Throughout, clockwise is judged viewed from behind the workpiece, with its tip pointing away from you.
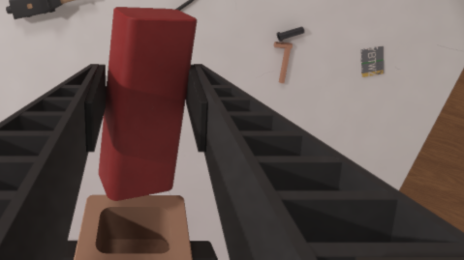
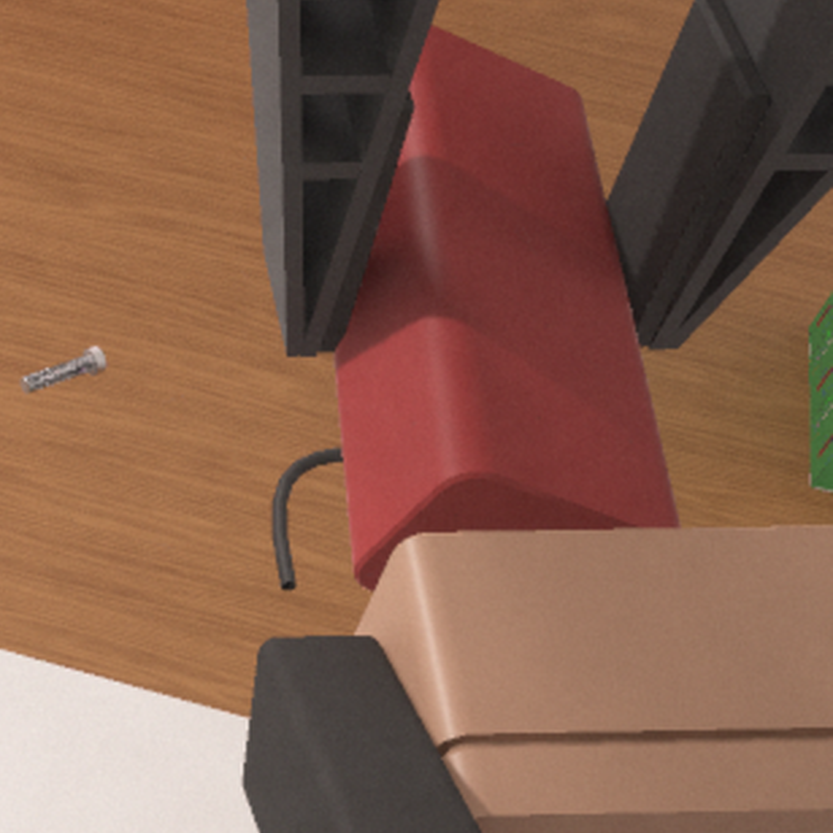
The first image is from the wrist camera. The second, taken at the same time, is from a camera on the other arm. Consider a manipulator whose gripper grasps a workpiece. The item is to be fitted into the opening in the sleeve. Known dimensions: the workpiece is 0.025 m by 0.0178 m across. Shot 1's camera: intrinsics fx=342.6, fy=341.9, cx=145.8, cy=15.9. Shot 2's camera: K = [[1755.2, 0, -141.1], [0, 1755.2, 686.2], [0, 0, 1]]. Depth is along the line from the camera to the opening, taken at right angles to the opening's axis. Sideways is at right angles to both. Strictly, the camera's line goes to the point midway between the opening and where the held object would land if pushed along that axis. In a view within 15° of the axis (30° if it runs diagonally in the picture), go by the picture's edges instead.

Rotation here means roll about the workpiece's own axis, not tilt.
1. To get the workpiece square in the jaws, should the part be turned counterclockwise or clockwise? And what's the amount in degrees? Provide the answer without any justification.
22° clockwise
